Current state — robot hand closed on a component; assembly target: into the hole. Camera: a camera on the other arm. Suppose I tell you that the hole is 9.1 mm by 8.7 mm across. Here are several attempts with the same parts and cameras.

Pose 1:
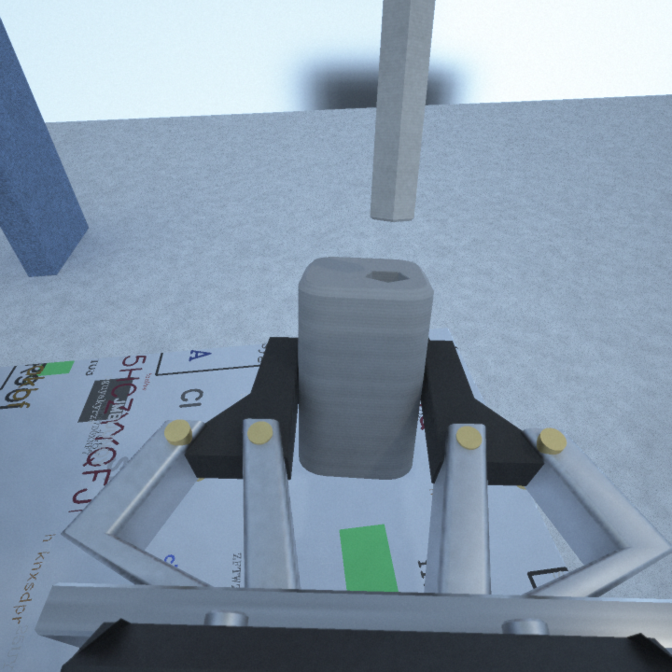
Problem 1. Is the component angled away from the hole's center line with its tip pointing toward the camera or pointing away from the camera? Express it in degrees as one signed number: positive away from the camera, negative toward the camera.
0.0
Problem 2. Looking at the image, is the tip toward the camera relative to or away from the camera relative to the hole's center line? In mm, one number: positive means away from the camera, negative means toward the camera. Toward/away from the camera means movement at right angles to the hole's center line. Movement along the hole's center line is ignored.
0.0
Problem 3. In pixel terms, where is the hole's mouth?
(386, 275)
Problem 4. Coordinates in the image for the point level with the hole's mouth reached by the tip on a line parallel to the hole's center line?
(386, 275)
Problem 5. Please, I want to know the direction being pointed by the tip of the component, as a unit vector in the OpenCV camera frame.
[-0.03, 0.92, 0.39]
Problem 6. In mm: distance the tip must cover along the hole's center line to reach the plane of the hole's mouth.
11.5 mm

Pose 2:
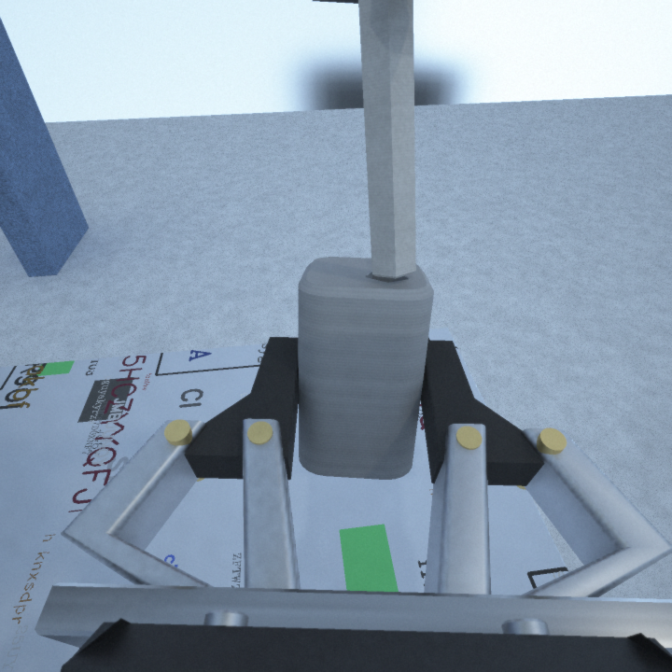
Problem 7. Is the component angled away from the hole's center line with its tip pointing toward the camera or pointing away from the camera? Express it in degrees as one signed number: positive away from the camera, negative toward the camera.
0.9
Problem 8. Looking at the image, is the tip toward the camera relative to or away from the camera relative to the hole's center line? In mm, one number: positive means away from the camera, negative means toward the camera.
-3.6
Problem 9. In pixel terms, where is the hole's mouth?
(386, 275)
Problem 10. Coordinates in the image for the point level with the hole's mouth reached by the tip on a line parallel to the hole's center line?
(392, 281)
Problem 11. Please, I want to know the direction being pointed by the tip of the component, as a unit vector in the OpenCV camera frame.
[0.08, 0.92, 0.39]
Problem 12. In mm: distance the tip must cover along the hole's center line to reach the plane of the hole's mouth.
1.6 mm

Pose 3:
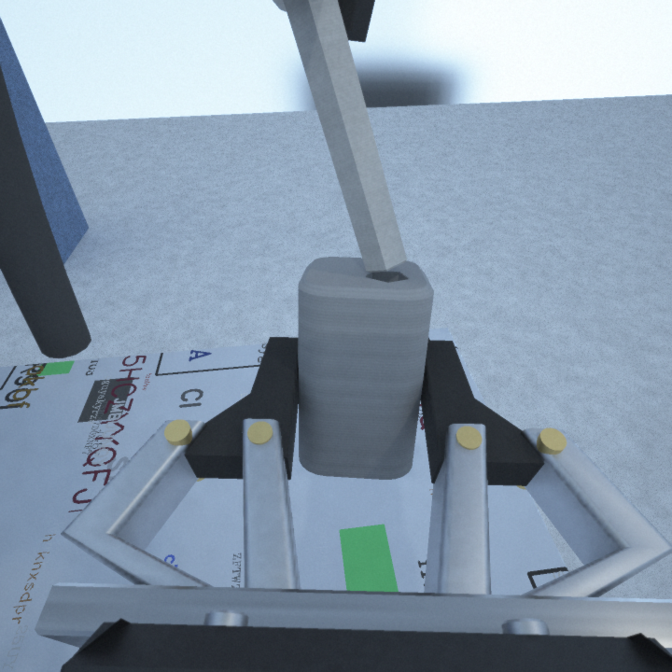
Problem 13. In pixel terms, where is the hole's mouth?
(386, 275)
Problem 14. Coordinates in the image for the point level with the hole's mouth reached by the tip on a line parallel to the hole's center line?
(386, 275)
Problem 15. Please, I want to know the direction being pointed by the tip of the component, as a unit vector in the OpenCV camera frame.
[0.31, 0.88, 0.36]
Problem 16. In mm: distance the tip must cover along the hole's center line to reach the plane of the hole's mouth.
2.1 mm

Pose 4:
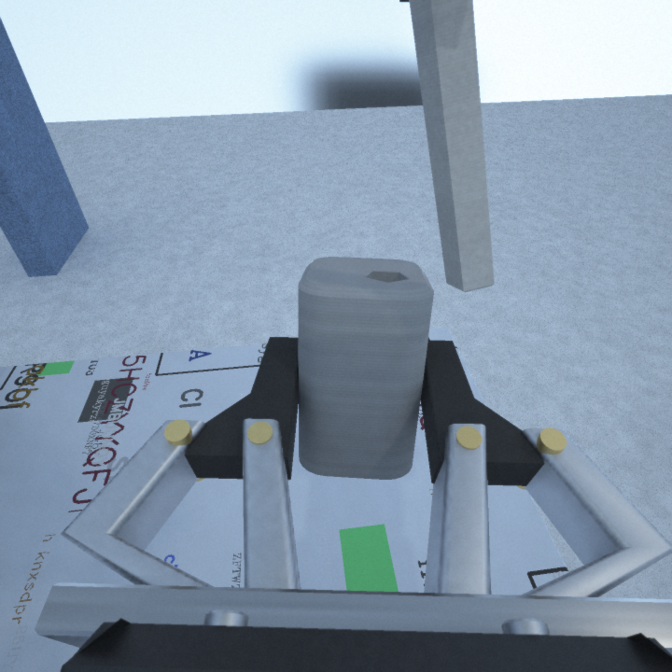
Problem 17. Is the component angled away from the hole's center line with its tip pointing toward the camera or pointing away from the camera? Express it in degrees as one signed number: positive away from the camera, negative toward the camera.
9.1
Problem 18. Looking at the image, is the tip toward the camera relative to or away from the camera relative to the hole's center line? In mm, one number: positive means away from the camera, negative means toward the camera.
-9.4
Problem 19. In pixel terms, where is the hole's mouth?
(386, 275)
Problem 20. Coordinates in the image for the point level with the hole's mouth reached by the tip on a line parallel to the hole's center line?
(470, 296)
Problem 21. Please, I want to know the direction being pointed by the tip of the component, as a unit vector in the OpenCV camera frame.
[0.24, 0.85, 0.47]
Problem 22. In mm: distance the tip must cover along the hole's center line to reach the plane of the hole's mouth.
2.7 mm

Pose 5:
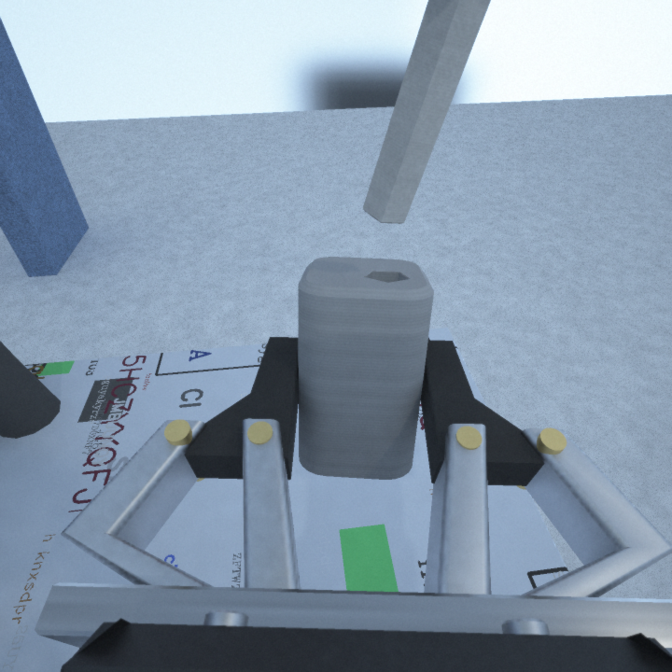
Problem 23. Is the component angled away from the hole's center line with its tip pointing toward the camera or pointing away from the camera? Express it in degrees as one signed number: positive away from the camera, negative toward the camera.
15.8
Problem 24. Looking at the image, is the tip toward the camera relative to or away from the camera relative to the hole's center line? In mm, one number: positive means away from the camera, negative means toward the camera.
-0.3
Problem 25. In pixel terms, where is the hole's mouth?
(386, 275)
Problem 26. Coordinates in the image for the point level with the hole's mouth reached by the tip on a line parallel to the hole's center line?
(379, 275)
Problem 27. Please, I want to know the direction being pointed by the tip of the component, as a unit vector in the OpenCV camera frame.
[-0.25, 0.73, 0.63]
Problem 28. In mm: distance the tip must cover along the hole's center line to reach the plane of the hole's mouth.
12.2 mm

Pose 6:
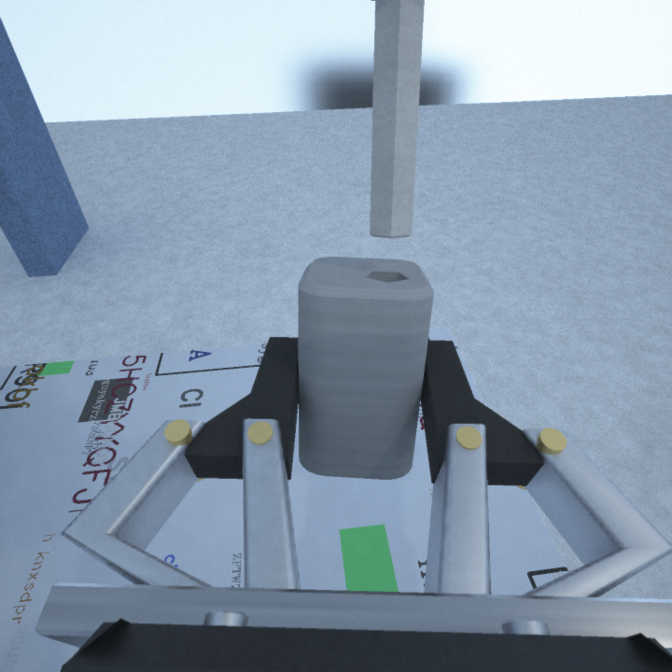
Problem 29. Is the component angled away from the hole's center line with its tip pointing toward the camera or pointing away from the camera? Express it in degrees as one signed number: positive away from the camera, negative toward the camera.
-2.9
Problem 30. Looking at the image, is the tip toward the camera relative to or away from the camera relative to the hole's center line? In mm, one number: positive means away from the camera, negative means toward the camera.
3.4
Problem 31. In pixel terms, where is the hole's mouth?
(386, 275)
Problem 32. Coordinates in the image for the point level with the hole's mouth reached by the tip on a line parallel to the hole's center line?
(387, 271)
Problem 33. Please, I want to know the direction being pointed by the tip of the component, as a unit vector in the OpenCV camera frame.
[0.00, 0.94, 0.34]
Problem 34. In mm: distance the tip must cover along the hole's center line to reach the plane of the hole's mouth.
7.6 mm

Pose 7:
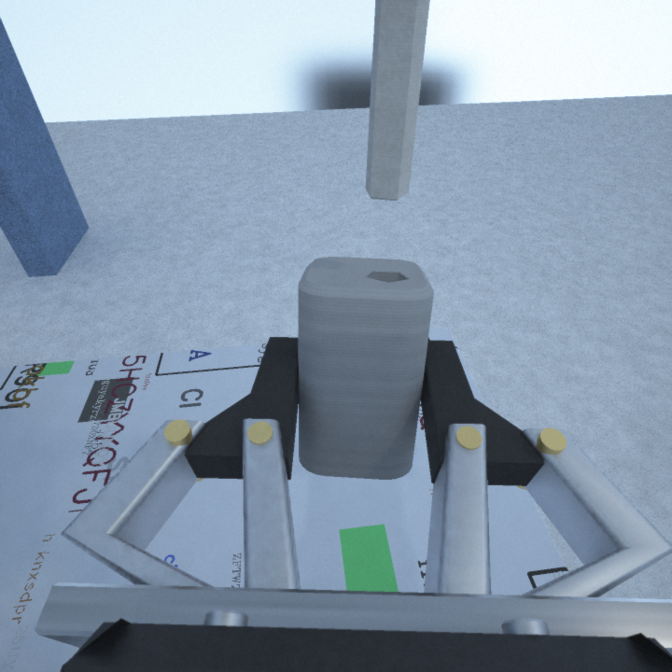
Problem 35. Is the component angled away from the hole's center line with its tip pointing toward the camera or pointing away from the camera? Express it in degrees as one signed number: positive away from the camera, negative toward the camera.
13.0
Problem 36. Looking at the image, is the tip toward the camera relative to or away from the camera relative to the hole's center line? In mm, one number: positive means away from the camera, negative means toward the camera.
0.2
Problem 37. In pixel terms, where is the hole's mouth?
(386, 275)
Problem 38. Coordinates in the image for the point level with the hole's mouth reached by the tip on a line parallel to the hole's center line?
(379, 275)
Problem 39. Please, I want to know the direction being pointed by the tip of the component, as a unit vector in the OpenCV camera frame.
[-0.01, 0.81, 0.59]
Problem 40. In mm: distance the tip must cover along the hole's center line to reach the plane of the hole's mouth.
16.0 mm
